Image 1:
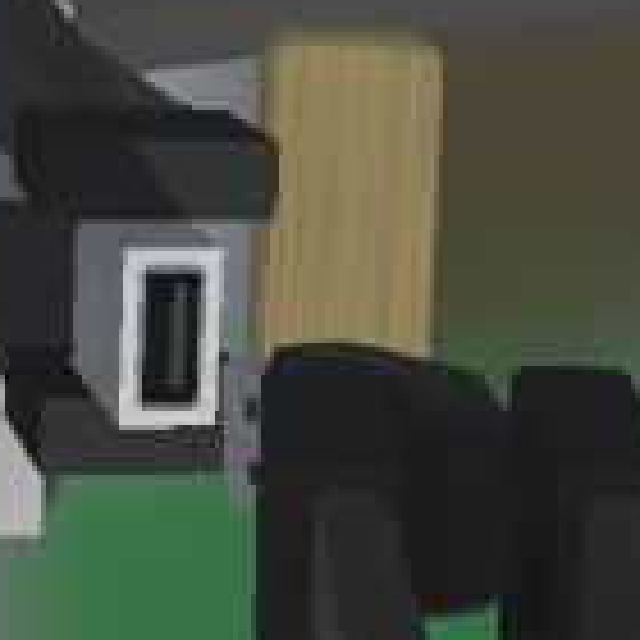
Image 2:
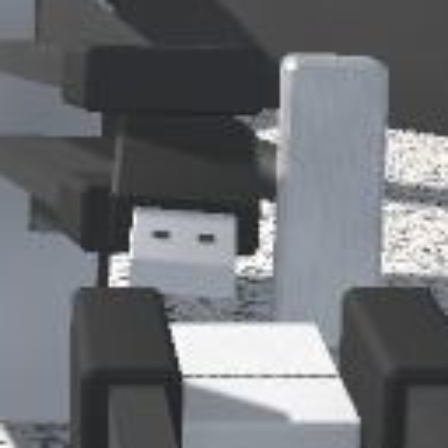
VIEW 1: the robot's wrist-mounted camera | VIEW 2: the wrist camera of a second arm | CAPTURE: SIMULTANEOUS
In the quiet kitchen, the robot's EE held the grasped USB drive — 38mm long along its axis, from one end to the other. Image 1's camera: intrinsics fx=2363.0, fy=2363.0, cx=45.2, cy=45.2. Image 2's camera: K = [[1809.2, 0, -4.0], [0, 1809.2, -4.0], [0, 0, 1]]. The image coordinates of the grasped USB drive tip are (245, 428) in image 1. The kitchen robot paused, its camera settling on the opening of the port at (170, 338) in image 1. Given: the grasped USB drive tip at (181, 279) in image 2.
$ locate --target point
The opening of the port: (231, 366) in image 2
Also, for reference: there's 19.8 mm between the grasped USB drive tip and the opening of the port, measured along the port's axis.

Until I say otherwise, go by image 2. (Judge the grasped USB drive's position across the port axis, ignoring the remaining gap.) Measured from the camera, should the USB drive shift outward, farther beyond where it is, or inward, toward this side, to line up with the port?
Outward

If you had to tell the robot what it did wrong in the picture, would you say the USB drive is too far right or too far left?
I'd say it's too far left.

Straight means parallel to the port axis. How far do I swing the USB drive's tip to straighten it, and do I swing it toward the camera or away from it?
9°, toward the camera

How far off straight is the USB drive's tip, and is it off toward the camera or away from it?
9°, away from the camera
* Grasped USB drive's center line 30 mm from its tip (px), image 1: (429, 492)
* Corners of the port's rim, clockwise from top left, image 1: (146, 270), (200, 270), (194, 404), (140, 405)
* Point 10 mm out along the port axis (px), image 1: (196, 364)
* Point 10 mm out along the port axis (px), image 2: (219, 330)
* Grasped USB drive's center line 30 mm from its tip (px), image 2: (185, 156)
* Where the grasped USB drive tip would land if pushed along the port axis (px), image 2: (201, 347)
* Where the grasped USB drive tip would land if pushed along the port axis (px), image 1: (191, 370)

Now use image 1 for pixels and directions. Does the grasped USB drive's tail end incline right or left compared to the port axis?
Right
